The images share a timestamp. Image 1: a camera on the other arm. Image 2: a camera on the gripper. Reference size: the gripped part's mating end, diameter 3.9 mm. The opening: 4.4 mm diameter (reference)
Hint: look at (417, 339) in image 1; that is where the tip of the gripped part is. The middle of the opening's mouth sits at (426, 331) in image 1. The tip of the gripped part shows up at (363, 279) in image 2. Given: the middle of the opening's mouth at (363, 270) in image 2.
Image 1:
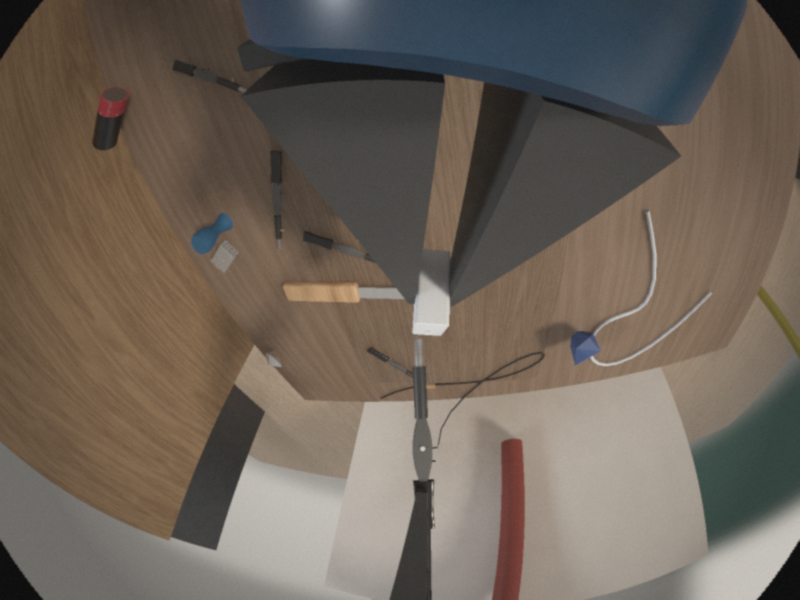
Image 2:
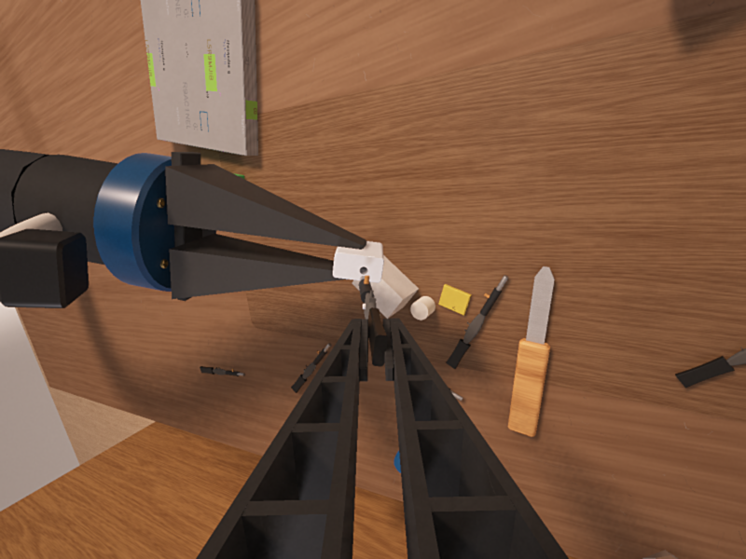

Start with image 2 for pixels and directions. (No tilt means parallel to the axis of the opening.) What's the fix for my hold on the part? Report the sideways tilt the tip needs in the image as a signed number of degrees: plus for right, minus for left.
3.8°
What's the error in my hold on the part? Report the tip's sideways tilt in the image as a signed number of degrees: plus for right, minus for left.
-3.8°
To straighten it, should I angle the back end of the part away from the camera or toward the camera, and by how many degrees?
Away from the camera, 6.3 degrees
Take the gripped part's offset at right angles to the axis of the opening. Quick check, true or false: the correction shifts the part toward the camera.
True
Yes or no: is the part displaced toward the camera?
No
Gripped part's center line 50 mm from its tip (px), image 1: (422, 449)
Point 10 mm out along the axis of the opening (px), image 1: (424, 353)
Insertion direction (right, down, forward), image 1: [0.07, -0.96, 0.28]
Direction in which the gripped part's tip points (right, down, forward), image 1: [-0.04, -0.97, 0.22]
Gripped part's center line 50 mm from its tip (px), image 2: (369, 307)
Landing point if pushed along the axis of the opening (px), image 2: (363, 276)
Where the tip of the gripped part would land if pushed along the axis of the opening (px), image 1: (418, 330)
